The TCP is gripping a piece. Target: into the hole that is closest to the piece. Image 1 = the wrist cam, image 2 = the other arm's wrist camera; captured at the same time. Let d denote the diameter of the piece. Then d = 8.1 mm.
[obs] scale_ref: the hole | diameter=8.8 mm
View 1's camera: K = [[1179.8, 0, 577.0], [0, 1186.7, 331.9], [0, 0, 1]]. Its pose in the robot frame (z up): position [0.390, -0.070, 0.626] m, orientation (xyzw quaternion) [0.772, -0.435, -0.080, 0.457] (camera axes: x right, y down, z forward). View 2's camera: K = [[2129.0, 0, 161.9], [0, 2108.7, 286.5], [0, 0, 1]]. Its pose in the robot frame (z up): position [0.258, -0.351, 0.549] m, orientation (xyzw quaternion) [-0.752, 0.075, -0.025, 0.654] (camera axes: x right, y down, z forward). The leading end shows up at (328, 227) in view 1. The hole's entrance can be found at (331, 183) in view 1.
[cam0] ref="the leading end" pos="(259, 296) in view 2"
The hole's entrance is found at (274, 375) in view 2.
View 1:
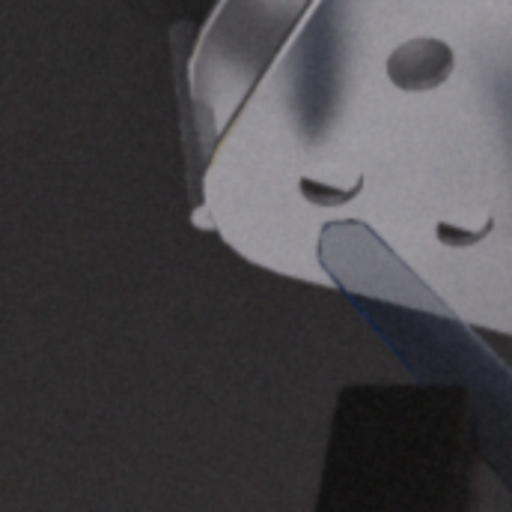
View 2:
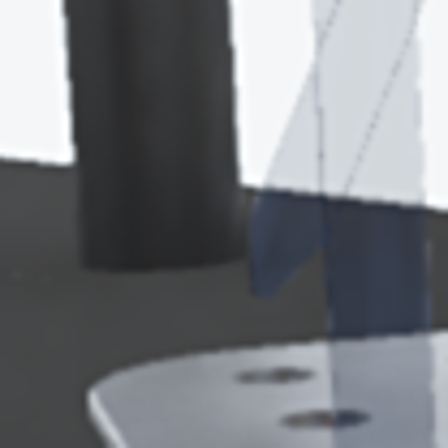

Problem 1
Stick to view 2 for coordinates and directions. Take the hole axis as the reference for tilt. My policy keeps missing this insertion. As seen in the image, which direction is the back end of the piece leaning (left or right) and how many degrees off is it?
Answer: Right, 25 degrees
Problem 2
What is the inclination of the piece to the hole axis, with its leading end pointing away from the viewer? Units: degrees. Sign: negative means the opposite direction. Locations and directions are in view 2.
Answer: -6
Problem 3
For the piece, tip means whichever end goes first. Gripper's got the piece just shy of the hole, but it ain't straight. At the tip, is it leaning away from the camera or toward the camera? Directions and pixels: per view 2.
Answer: Toward
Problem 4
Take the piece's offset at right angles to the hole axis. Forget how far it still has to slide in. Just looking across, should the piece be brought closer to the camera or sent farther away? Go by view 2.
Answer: closer
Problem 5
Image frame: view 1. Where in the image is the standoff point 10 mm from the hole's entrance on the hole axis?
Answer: (343, 237)
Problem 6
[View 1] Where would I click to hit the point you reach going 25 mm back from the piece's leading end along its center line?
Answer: (400, 306)
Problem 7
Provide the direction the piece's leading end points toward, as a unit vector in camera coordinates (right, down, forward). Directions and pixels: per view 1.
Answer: [-0.50, -0.43, 0.75]
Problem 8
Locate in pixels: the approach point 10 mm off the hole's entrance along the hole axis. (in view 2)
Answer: (269, 278)
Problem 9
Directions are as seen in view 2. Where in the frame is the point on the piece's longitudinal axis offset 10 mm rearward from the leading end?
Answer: (297, 205)
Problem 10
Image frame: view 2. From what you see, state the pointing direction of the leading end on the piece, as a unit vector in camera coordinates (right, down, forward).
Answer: [-0.37, 0.93, 0.05]
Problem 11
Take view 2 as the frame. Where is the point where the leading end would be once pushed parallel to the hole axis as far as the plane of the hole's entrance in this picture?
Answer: (263, 374)
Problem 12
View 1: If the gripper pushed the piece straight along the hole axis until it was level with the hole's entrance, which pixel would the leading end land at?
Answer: (319, 185)
